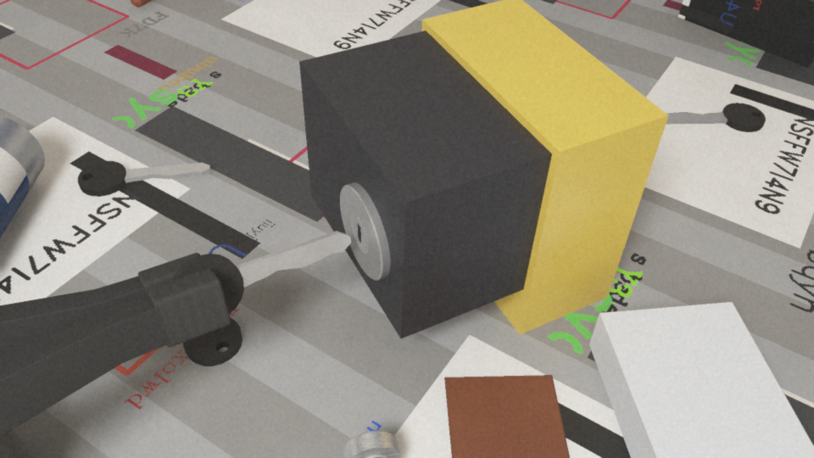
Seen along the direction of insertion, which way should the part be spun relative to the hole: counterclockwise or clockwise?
It should be spun clockwise.

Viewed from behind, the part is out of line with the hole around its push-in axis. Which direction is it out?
Counterclockwise

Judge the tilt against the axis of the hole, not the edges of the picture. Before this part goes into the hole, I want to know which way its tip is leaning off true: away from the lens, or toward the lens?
Away from the lens
